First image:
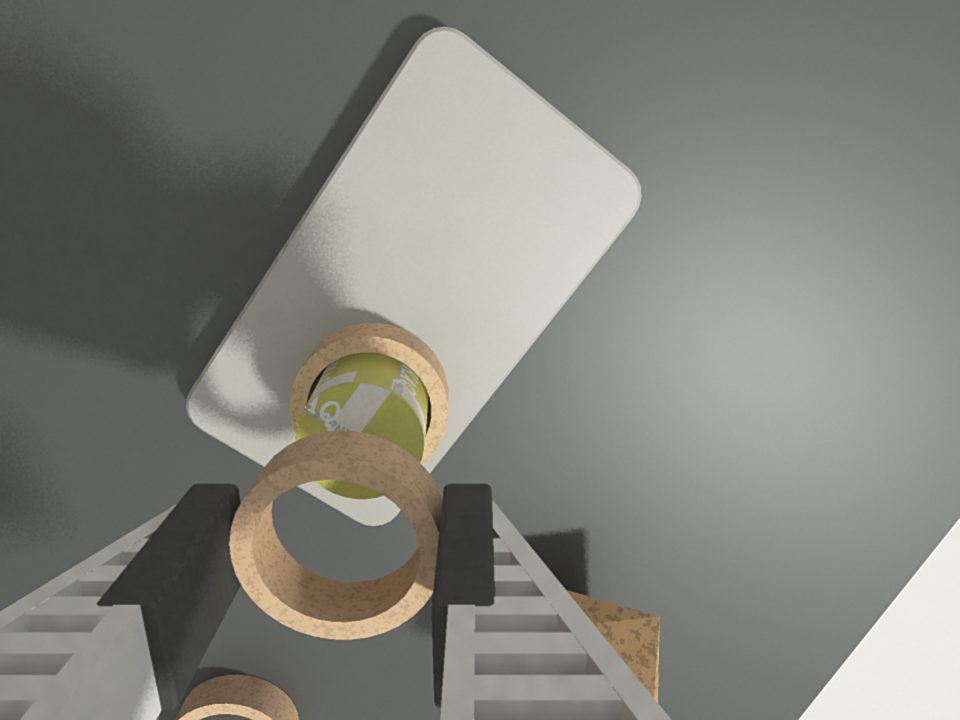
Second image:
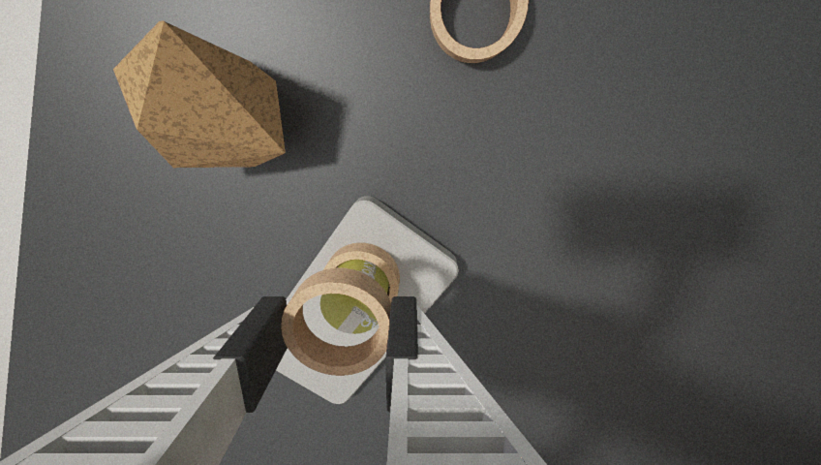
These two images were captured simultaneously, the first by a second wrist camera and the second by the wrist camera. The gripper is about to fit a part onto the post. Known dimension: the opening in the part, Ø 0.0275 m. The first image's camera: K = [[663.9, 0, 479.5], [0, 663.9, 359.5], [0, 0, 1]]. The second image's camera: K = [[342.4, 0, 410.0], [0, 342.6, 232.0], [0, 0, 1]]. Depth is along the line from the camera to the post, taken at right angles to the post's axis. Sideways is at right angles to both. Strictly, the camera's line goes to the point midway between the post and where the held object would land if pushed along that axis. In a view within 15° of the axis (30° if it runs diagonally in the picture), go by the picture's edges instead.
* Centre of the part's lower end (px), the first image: (348, 518)
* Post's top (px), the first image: (360, 443)
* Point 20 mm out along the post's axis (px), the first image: (344, 495)
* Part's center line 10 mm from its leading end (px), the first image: (337, 551)
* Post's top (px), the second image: (351, 306)
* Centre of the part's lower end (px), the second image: (342, 313)
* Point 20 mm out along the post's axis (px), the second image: (339, 338)
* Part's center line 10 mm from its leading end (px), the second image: (336, 330)
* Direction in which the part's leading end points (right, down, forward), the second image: [0.00, -0.33, 0.94]
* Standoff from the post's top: 16 mm
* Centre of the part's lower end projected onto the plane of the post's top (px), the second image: (351, 290)
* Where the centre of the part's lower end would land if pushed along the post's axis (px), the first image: (360, 475)
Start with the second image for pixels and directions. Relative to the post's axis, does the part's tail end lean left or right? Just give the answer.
Right
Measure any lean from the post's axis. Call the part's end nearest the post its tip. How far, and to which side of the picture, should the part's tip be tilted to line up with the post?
2° to the right
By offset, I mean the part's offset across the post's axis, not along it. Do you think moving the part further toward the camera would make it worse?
Yes
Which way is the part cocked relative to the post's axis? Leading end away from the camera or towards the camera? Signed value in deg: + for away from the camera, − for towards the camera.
1
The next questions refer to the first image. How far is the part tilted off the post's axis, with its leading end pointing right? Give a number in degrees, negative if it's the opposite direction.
2
